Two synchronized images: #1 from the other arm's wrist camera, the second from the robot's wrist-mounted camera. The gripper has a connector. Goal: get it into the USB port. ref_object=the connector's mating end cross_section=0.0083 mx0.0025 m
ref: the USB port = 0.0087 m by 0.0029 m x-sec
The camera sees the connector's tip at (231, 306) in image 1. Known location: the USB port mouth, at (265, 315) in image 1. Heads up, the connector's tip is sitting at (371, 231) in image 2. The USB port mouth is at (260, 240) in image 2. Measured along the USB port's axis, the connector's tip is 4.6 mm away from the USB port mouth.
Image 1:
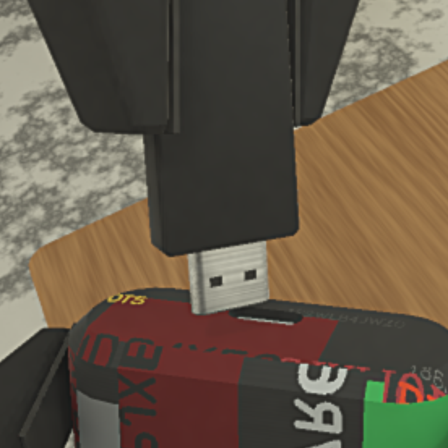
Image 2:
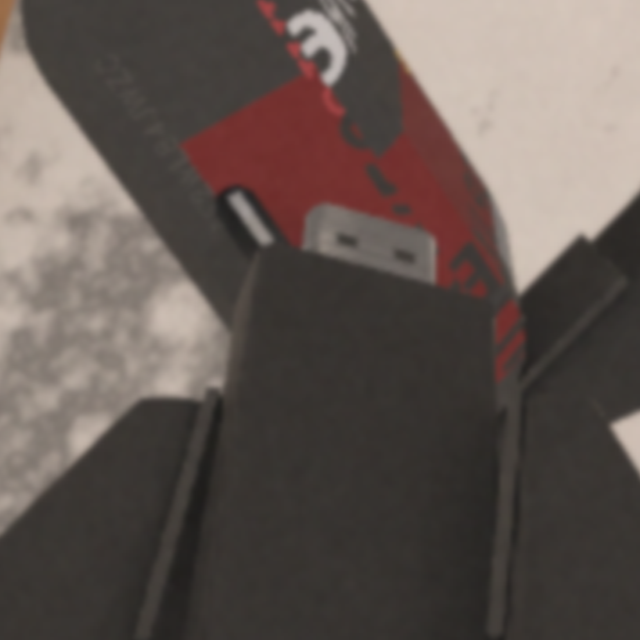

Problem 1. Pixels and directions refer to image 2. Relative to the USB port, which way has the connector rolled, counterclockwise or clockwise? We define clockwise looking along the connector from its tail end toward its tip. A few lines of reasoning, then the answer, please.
Across its tip, its midline runs from (307, 213) to (433, 248)
Matched to the USB port, that would run from (336, 184) to (404, 276)
So it's rolled about 40° counterclockwise
So: Counterclockwise
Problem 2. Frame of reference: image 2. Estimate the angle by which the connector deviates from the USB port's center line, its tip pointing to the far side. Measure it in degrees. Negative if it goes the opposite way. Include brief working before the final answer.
Tip at (371, 231)
30 mm back along its center line: (347, 605)
If it were straight, that would be at (381, 527)
The difference has a component of 82.1 px to the far side
At about 17.67 px/mm, that's 82.1 / 17.67 = 4.6 mm
Its tail end leans asin(4.6 / 30) = 9° that way, so its tip points to the near side
So: -9
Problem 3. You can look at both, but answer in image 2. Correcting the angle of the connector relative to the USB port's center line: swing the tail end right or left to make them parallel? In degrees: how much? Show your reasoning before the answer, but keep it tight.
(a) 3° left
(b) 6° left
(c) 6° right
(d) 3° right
Tip at (371, 231)
30 mm back along its center line: (347, 605)
If it were straight, that would be at (381, 527)
The difference has a component of 31.2 px left
At about 20.97 px/mm, that's 31.2 / 20.97 = 1.5 mm
Its tail end leans asin(1.5 / 30) = 3° that way, so its tip points right
So: d
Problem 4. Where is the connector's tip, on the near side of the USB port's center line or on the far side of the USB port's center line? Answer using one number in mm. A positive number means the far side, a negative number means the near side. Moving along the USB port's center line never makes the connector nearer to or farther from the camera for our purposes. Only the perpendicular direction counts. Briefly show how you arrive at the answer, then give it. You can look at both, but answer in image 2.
Image 2: tip at (371, 231), USB port at (260, 240)
Image 1: tip at (231, 306), USB port at (265, 315)
Let g be the gap along the axis, d the offset away from image 2's camera, and s the offset to the right in image 2
s ≈ 6.9 mm
In image 2 it looks -0.8 mm out along the axis: 0.47 g + 0.88 d - 0.05 s = -0.8
In image 1 it looks 1.0 mm out along the axis: 0.89 g + 0.36 d - 0.29 s = 1.0
Solving: g = 4.6 mm, d = -3.0 mm
So: -3.0
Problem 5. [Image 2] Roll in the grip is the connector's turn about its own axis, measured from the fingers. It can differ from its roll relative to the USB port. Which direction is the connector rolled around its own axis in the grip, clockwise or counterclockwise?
Clockwise
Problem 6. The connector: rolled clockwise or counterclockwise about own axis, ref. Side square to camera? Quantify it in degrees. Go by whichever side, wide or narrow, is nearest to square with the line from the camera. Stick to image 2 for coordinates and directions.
16° clockwise
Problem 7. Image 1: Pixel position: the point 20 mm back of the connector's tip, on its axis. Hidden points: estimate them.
(218, 117)
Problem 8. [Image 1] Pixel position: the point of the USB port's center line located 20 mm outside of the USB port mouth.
(265, 146)
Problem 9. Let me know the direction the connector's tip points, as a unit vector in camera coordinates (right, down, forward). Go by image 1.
[0.04, 0.99, 0.10]
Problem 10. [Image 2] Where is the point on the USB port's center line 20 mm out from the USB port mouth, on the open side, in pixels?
(247, 413)
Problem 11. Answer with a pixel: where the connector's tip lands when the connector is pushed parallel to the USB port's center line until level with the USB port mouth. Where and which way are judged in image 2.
(370, 197)
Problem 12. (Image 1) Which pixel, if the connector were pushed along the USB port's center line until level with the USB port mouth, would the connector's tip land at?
(232, 345)
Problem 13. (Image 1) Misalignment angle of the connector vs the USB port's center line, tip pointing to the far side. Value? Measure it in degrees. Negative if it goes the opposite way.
-9
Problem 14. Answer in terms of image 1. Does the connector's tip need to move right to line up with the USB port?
Yes
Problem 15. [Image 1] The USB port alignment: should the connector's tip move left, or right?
Right
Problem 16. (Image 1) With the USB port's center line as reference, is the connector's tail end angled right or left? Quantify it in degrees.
3° left
